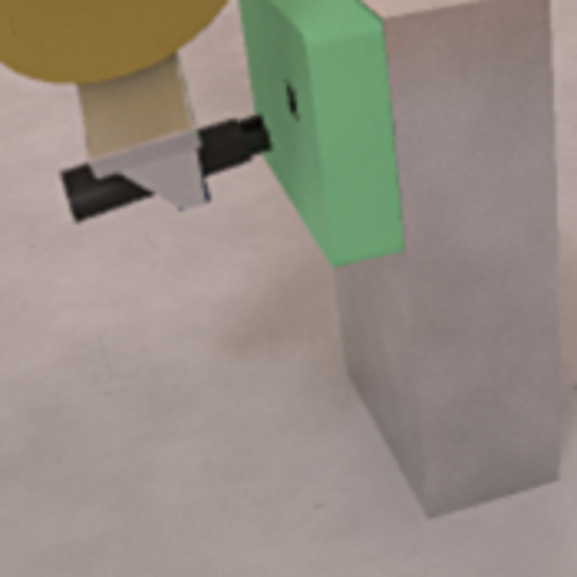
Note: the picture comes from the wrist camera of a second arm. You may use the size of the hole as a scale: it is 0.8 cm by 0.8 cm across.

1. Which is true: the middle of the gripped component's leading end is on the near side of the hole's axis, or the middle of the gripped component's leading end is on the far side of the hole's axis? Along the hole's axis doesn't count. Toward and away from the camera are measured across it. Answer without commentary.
far side

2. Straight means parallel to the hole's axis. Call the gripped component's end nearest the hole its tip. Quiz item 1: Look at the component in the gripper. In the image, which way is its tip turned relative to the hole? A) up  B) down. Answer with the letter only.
A

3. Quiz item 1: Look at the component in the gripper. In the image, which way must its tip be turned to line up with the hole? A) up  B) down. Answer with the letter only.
B

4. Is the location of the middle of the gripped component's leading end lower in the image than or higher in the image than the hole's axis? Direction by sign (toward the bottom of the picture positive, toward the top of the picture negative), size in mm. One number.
6.1

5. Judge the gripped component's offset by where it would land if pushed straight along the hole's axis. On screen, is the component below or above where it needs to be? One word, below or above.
below

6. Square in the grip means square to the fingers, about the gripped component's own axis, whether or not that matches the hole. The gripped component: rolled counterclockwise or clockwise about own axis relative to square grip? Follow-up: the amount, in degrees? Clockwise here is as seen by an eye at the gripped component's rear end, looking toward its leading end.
Can't tell exactly from this view: probably between 43.0° clockwise and 12.0° counterclockwise. A closer look or another angle would help.

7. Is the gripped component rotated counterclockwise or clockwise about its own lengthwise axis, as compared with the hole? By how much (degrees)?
Hard to tell from this view: somewhere between 59.0° clockwise and 4.0° clockwise. I'd look again from closer, or from another side.

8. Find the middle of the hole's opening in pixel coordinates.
(292, 100)

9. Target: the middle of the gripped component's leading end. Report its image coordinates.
(266, 131)

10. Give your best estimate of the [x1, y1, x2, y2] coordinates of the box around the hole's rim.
[286, 80, 298, 121]

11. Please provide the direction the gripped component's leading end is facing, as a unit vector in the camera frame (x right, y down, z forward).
[0.94, -0.32, 0.12]

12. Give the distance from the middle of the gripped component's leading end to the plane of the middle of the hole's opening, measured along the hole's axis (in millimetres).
3.6

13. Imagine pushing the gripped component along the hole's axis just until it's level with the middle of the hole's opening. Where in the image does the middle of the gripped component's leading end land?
(280, 128)

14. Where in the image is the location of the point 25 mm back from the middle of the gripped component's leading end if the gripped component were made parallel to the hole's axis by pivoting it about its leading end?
(169, 153)

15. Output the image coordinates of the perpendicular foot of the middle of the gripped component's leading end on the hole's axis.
(277, 103)

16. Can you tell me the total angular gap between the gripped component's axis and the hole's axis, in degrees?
6.1
